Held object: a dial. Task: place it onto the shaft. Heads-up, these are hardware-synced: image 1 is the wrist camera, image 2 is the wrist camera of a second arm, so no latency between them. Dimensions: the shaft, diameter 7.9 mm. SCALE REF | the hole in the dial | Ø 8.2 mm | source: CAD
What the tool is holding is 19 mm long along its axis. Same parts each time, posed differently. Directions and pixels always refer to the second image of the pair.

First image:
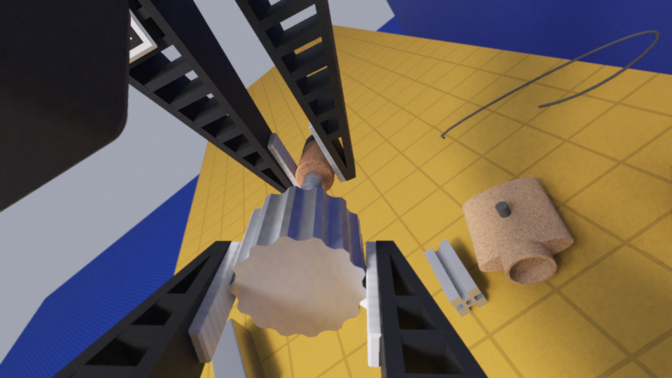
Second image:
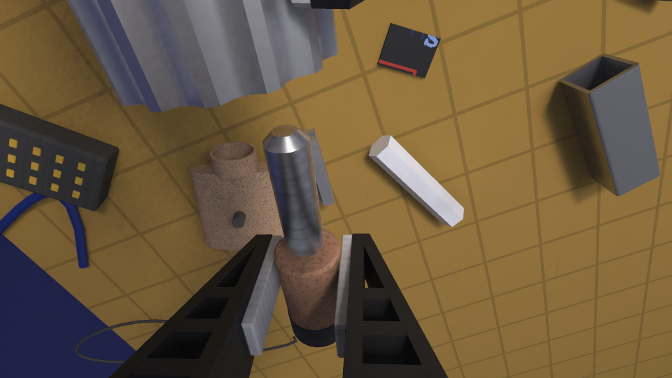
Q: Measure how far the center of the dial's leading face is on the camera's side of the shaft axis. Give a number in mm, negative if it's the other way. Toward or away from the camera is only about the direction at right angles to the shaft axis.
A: 2.4
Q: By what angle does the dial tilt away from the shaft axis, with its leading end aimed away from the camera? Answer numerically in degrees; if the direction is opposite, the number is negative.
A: -2
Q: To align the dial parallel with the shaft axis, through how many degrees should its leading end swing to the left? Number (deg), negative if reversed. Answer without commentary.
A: 3
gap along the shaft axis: 12.5 mm

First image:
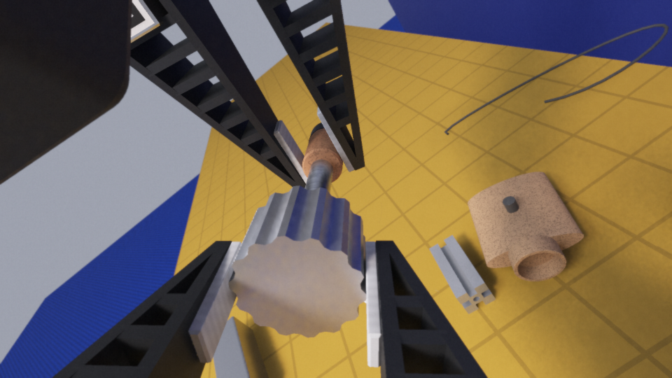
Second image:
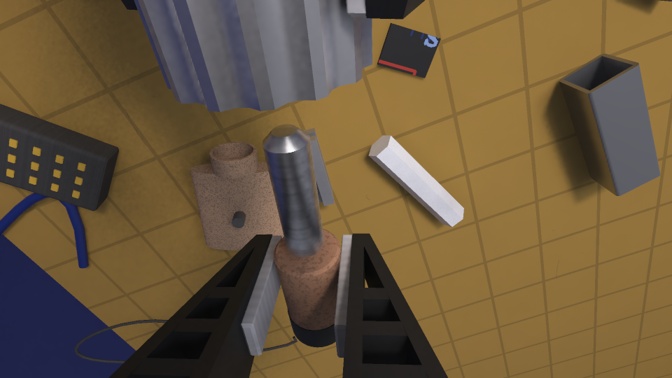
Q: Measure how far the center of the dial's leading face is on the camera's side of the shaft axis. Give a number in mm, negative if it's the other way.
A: 0.0
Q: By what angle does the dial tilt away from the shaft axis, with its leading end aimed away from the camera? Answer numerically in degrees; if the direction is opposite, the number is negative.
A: 0
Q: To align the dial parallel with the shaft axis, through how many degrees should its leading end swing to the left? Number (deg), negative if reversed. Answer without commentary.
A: 0
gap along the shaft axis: 10.4 mm

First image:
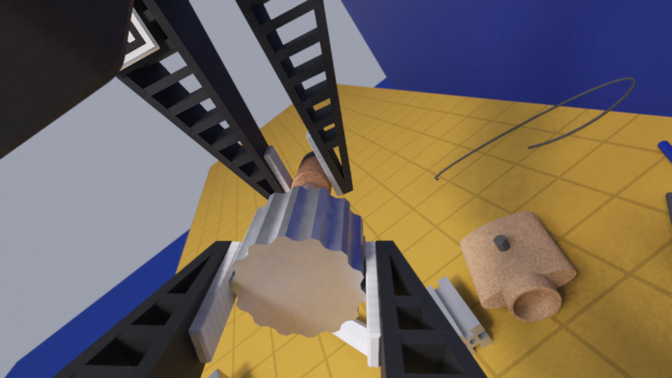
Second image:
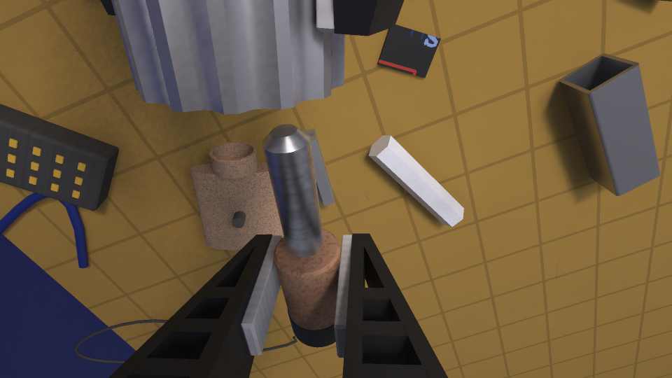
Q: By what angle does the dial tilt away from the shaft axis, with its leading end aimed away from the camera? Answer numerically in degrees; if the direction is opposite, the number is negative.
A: -6
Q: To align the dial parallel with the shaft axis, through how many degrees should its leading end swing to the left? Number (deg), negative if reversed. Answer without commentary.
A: -6
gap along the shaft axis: 8.8 mm

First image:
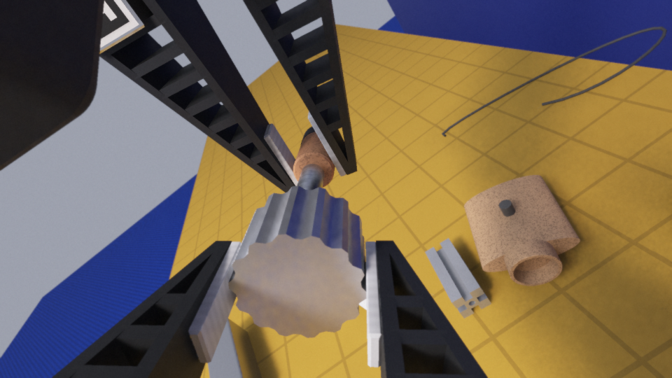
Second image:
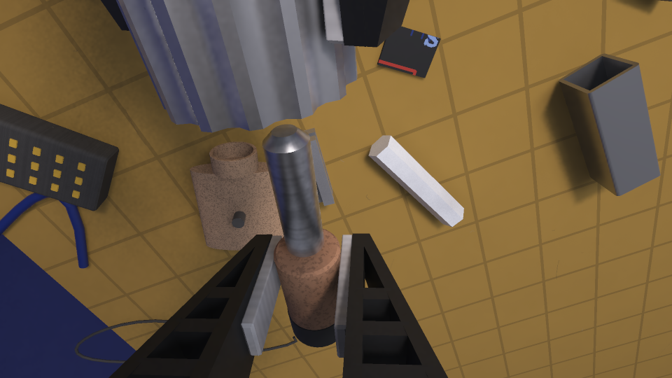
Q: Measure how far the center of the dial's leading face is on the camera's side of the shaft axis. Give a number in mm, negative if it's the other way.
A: -1.5
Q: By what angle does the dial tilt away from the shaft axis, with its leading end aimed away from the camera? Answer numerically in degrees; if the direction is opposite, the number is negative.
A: 0
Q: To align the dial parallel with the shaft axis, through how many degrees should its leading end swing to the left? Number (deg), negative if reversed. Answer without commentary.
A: 2
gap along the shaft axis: 7.6 mm

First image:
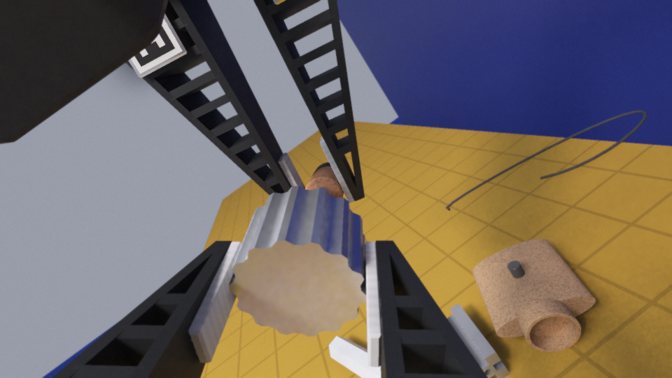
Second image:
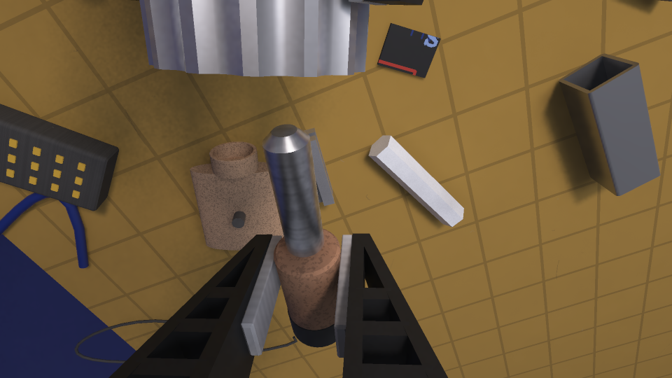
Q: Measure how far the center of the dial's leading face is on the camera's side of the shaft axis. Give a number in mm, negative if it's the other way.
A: 0.8
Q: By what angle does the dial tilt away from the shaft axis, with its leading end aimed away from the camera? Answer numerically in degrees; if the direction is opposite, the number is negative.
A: -14
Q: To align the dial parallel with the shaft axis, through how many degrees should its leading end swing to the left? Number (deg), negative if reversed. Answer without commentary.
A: -10
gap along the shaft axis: 10.9 mm

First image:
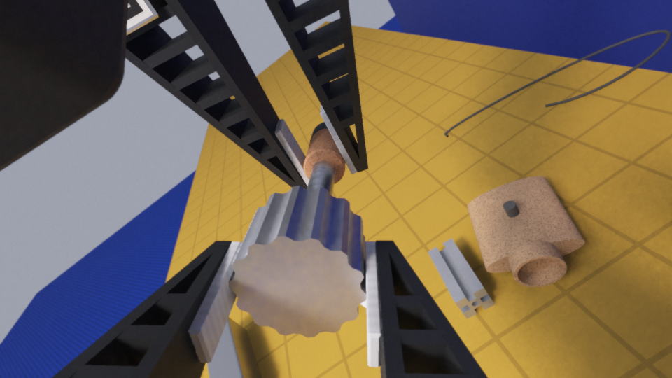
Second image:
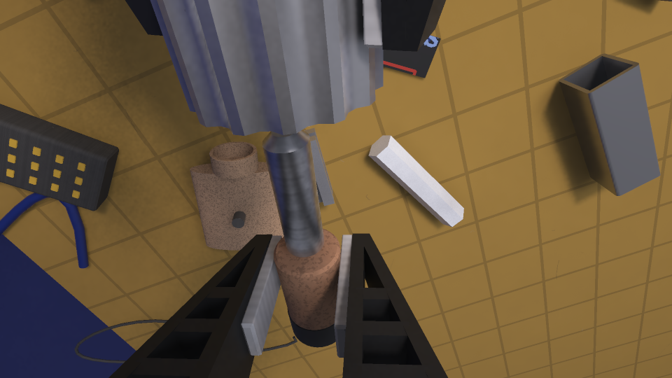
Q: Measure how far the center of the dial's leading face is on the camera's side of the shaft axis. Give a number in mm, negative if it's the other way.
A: -0.4
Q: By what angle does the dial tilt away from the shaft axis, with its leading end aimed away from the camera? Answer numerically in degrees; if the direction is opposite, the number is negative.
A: 0
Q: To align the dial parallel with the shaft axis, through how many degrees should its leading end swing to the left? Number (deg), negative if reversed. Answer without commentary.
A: 0
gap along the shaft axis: 6.8 mm
